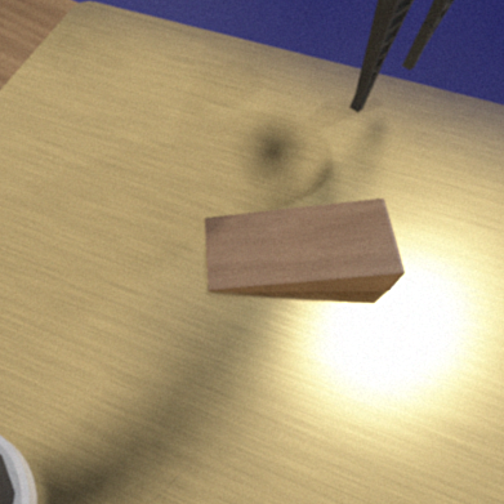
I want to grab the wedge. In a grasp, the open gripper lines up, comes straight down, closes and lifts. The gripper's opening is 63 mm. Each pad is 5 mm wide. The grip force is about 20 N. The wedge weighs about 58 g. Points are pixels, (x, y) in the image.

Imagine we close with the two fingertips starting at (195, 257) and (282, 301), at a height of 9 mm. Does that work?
No.
